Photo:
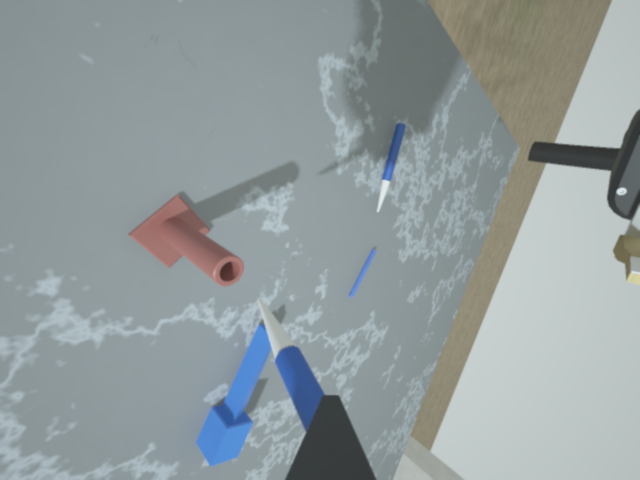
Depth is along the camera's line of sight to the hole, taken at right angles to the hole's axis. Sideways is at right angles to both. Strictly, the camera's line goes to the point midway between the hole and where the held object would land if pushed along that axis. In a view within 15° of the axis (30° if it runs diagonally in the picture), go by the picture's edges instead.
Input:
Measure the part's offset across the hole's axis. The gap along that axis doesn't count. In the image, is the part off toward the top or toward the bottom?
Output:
Bottom
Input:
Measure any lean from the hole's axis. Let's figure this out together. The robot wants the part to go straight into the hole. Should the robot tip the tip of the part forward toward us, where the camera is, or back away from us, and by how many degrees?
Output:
Forward toward us, 8 degrees.
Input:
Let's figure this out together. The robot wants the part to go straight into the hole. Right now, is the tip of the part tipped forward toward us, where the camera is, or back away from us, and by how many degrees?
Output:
Back away from us, 8 degrees.
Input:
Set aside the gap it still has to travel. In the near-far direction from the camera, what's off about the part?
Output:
It's too far from the camera.
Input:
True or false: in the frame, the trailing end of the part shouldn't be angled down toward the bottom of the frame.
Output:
True
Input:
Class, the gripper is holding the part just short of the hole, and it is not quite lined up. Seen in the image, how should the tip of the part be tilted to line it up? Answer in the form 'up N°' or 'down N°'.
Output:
down 16°
